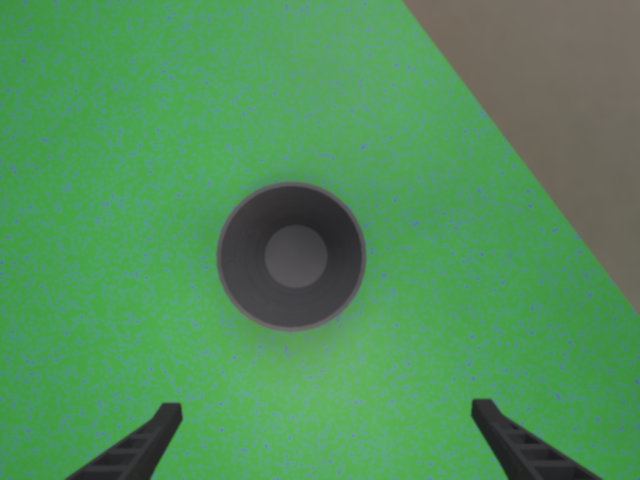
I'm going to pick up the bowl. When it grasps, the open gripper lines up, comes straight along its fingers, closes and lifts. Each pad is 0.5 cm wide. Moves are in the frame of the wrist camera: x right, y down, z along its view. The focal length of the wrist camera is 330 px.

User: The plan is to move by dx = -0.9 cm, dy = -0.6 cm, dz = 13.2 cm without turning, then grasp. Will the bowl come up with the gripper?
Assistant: No.

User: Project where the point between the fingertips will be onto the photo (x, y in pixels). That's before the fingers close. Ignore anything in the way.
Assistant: [311, 314]

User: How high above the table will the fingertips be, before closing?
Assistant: 3.7 cm

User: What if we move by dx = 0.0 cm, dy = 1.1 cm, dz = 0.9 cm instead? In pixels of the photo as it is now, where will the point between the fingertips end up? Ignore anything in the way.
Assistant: [325, 426]

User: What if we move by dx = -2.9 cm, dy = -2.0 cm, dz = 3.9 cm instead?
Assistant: [266, 328]

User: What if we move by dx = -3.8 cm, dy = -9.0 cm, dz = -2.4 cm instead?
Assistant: [204, 154]

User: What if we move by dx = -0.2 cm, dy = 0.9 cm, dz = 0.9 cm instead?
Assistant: [319, 418]
